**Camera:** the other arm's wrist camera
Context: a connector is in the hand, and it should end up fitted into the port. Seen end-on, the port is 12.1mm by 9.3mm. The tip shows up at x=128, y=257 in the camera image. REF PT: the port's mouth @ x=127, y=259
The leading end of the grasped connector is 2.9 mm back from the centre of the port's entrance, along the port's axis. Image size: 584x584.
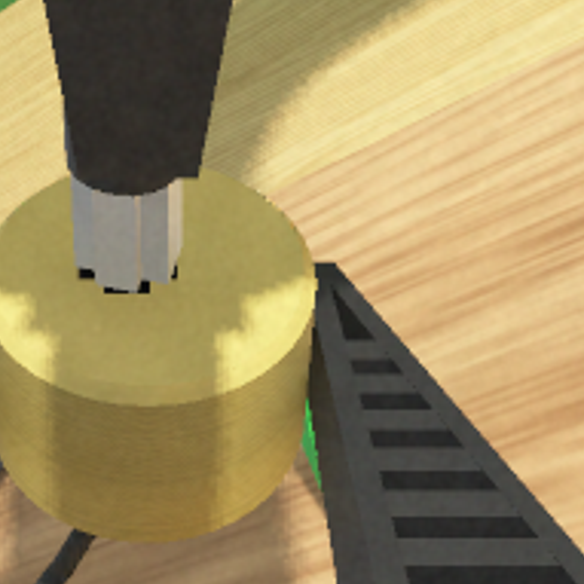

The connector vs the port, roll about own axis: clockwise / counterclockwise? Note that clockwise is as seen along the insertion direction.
clockwise
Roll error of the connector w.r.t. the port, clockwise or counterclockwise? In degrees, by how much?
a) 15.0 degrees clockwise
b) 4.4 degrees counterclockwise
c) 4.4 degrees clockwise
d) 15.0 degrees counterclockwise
a
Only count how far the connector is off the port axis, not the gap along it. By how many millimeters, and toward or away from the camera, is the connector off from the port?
3 mm toward the camera.
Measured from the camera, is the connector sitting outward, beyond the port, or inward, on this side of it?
Inward
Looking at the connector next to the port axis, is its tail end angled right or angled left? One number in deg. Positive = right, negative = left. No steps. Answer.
-0.4
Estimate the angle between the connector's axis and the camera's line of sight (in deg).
46.1 degrees
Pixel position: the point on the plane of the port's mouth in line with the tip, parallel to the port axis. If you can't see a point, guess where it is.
x=129, y=275
